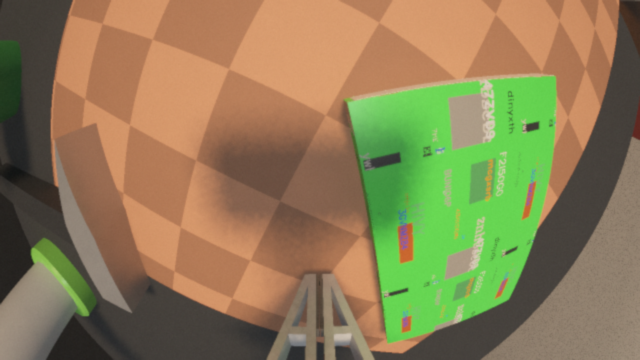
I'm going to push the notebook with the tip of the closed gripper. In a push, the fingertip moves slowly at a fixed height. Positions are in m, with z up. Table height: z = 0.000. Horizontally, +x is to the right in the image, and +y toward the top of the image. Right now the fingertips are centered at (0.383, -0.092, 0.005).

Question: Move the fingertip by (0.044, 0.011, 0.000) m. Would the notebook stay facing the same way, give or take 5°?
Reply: Yes.

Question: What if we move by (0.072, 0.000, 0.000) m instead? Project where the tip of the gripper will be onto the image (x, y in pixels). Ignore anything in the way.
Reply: (463, 265)

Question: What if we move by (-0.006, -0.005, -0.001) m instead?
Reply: (305, 283)
